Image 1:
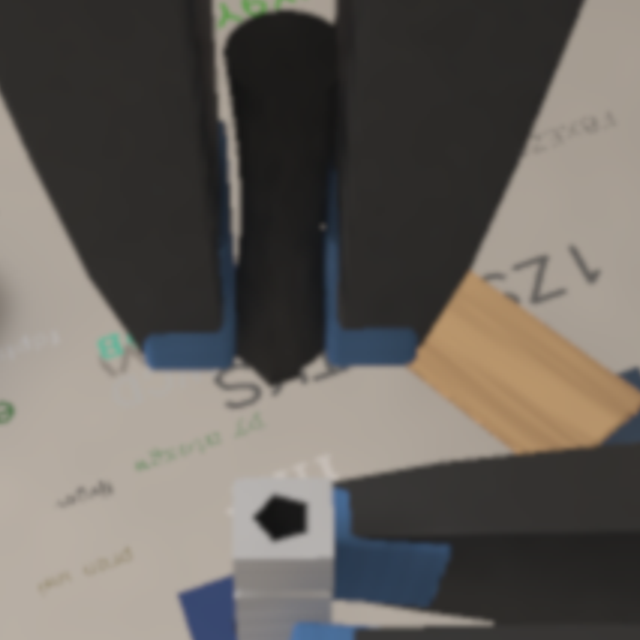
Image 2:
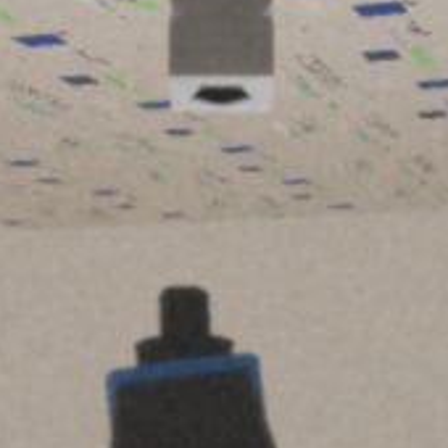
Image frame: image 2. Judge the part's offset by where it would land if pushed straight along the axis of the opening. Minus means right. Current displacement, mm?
3.6 mm
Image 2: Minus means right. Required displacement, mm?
-3.6 mm
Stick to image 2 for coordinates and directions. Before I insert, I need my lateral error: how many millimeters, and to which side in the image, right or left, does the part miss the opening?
3.6 mm, left
